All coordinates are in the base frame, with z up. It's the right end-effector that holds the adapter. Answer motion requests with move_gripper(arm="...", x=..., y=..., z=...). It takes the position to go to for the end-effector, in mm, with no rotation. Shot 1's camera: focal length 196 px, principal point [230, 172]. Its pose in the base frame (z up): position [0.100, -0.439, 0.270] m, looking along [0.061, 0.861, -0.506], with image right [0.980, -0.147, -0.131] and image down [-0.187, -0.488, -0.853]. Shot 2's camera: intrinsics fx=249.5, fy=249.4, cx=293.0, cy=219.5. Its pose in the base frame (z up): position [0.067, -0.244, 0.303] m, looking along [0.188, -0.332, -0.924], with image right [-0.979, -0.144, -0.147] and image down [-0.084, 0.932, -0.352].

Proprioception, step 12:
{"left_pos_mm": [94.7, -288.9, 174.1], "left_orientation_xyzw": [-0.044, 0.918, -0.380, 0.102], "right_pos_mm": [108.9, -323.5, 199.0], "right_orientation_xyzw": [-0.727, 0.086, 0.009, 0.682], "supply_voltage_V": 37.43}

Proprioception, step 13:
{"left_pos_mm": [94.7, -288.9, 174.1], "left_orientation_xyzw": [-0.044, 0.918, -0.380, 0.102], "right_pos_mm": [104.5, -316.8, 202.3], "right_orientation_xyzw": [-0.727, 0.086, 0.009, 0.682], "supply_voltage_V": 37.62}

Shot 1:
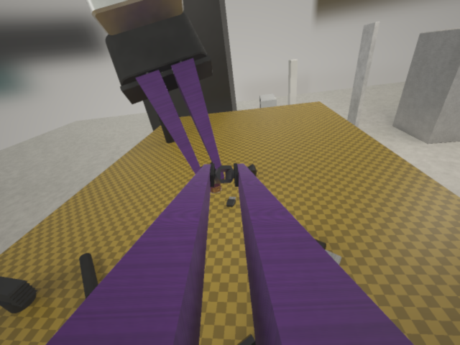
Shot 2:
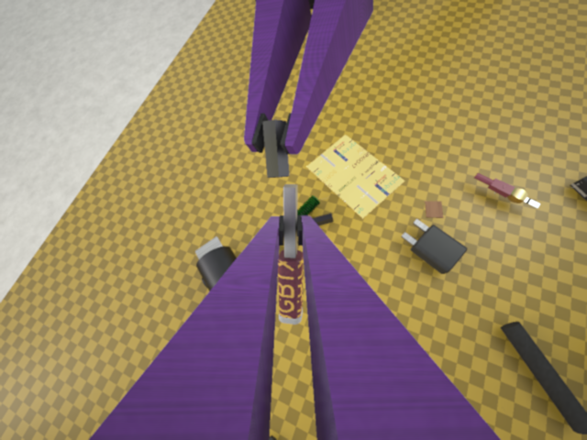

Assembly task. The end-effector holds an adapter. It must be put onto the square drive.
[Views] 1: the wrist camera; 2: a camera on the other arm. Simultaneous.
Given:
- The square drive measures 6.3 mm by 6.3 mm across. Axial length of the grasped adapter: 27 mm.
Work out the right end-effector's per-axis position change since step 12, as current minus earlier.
[-4.4, 6.7, 3.3]

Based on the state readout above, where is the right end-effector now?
[104.5, -316.8, 202.3]
